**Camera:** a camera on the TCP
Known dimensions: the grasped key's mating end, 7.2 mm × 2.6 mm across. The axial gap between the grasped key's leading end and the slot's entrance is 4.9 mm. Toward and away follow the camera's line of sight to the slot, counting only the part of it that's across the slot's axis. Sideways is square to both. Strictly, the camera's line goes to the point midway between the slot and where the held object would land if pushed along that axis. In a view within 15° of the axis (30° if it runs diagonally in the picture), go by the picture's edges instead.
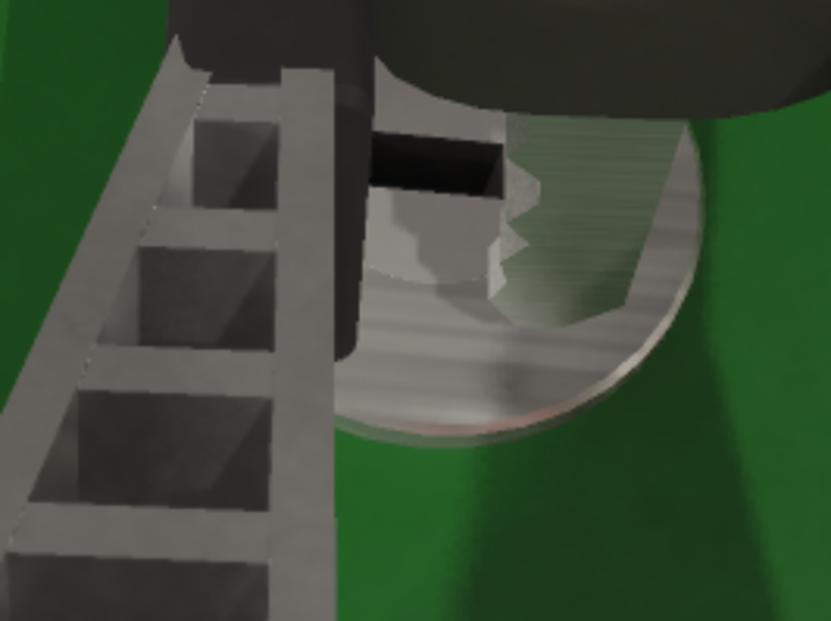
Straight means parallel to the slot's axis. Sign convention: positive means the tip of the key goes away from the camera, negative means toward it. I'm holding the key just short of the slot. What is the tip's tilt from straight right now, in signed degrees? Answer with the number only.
5
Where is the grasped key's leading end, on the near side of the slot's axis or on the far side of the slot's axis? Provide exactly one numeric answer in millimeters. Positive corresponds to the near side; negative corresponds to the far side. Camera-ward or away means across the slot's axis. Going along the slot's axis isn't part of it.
+7.1
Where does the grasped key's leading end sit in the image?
[539, 301]
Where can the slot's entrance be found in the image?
[427, 164]
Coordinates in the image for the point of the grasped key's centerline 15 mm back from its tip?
[575, 168]
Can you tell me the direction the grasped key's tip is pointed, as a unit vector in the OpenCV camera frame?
[-0.02, 0.50, 0.86]
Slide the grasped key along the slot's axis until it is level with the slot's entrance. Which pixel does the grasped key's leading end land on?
[518, 343]
